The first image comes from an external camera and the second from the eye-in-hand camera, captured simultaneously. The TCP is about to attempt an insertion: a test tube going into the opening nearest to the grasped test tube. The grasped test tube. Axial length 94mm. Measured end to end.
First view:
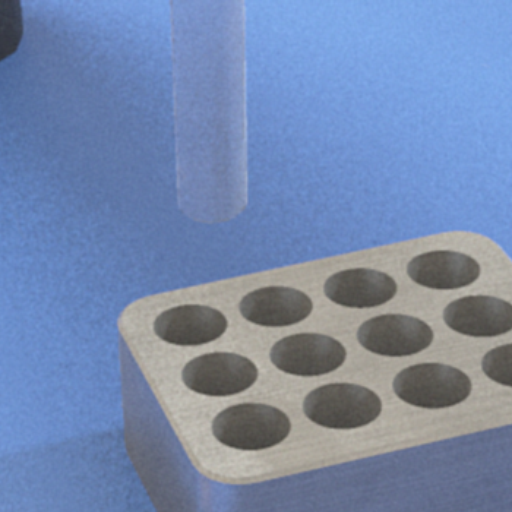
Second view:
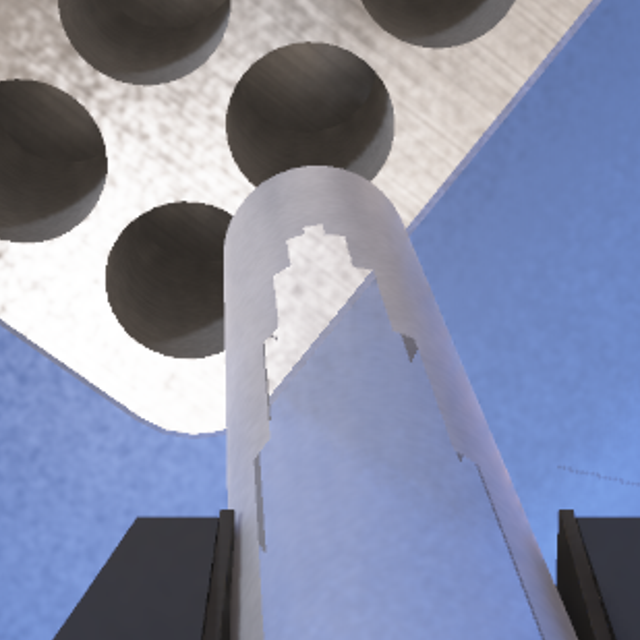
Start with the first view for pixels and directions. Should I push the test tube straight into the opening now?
Not yet. Tilt the test tube's tail end 3° farther from the camera, pivoting on its tip. Then guide it straight in.
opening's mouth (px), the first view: [219, 373]
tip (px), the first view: [212, 205]
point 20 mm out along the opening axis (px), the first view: [217, 311]
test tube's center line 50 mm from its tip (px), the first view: [207, 25]
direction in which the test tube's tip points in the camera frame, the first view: [0.09, 0.74, 0.67]
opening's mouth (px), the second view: [310, 125]
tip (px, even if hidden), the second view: [315, 253]
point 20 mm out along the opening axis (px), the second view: [312, 164]
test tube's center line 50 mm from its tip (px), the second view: [356, 449]
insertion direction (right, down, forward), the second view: [-0.02, -0.27, 0.96]
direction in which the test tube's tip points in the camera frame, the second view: [-0.06, -0.24, 0.97]
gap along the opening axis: 5.13 cm
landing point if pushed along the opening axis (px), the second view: [308, 133]
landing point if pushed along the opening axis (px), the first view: [217, 372]

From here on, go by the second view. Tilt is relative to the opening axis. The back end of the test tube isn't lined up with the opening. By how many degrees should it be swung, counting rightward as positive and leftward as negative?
-2°

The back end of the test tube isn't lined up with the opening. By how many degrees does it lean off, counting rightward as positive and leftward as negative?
+2°

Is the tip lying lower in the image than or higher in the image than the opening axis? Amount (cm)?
lower, 0.09 cm
